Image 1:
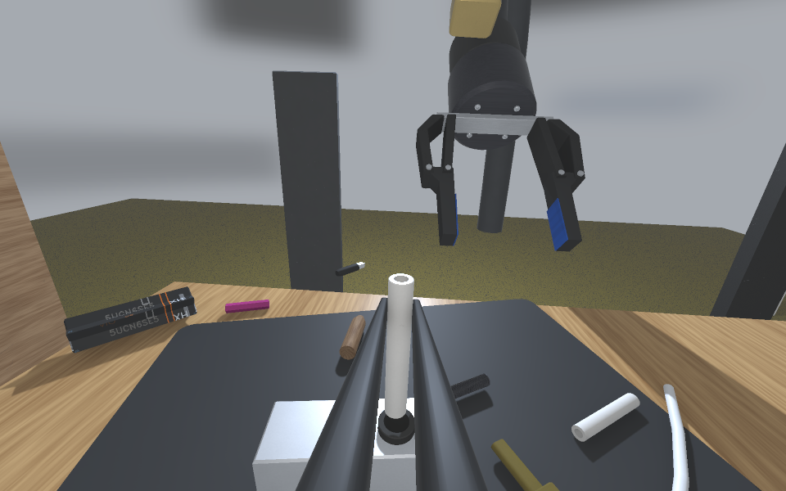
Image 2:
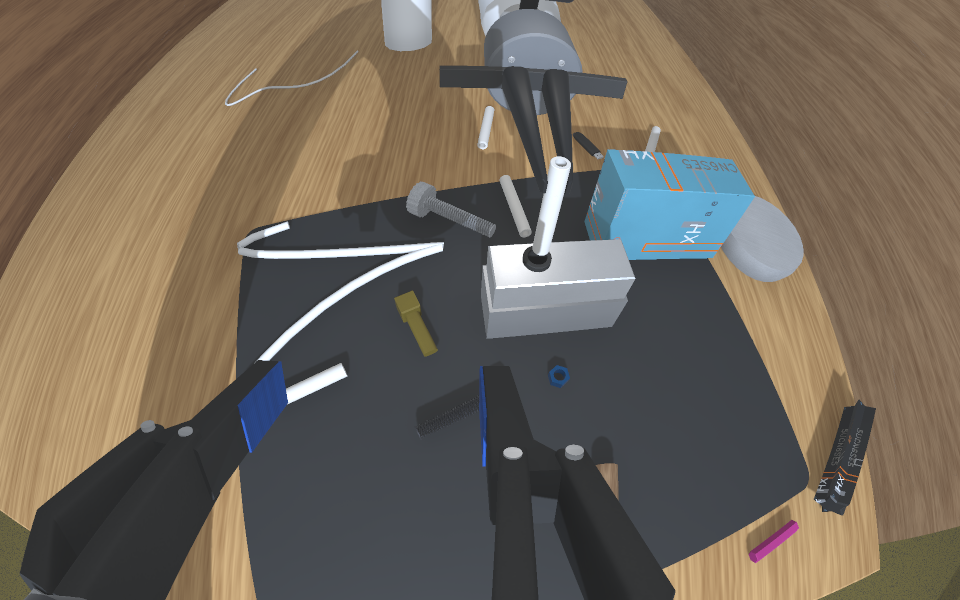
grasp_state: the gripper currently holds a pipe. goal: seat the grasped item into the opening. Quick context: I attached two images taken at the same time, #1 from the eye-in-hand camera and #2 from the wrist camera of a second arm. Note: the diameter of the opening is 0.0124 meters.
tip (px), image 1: [395, 409]
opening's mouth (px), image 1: [396, 421]
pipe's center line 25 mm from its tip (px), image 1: [397, 366]
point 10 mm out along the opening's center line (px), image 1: [397, 405]
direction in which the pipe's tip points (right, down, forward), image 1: [-0.03, 0.94, 0.34]
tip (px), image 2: [540, 248]
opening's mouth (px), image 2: [537, 256]
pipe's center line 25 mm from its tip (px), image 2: [547, 221]
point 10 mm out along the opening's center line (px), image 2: [539, 246]
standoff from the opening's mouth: 7.5 mm
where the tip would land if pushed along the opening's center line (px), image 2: [538, 256]
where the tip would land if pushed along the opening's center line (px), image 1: [394, 421]
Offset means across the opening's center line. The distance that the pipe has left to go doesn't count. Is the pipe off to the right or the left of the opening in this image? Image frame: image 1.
The left
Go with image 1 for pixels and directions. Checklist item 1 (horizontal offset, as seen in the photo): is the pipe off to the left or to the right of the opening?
Left
